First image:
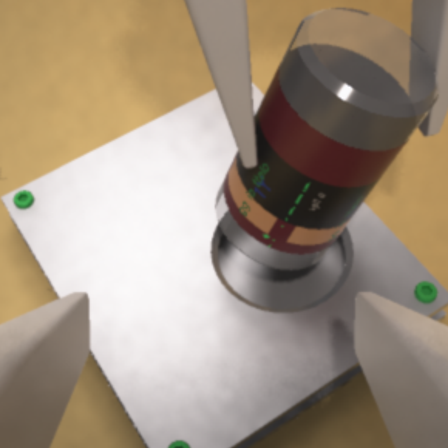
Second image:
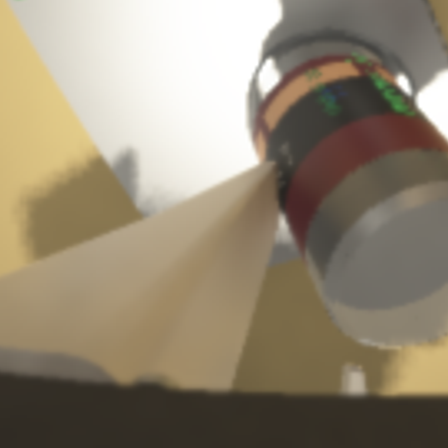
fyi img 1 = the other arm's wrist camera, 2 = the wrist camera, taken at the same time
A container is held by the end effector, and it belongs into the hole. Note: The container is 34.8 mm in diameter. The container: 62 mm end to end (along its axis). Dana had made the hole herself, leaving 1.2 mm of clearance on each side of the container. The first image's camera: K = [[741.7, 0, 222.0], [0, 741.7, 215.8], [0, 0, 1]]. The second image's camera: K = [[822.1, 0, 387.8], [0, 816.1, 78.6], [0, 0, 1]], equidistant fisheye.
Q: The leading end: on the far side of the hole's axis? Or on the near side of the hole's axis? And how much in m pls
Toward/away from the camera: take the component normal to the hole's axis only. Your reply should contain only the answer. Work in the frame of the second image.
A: 0.004 m to the near side

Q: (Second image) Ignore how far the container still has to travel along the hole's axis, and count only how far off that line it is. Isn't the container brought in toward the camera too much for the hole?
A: Yes

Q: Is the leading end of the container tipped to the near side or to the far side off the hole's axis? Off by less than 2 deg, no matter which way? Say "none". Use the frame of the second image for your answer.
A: Far side

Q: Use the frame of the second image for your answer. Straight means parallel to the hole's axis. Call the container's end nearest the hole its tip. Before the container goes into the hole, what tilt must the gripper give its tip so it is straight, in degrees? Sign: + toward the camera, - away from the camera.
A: +5°

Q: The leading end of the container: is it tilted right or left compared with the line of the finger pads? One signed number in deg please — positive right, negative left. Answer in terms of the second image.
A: -21

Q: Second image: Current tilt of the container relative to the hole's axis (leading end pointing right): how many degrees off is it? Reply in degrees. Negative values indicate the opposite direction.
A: -20

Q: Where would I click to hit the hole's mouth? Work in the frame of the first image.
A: (281, 248)

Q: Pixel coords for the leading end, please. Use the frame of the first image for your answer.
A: (271, 222)

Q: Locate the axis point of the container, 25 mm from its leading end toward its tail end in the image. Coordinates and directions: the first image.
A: (306, 164)

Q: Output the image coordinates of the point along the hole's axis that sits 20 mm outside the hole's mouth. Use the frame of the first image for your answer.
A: (283, 209)

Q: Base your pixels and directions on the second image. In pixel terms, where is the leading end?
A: (319, 108)

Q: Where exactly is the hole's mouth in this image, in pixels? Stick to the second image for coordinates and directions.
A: (331, 107)

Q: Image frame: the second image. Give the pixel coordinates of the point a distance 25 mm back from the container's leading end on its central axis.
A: (355, 164)

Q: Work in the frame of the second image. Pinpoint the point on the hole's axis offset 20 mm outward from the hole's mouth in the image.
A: (326, 153)

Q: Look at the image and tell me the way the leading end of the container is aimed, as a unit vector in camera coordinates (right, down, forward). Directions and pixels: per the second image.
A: [-0.35, -0.42, 0.84]

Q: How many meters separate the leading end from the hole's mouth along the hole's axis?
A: 0.008 m

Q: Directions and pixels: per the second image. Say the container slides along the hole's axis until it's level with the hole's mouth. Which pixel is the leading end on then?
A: (322, 91)

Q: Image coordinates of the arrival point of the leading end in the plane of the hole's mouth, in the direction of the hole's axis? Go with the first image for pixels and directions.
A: (271, 237)

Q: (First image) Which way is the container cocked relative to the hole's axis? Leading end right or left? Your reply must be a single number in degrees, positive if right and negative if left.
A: -20

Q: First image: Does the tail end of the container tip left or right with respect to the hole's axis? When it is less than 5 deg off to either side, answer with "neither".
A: Right
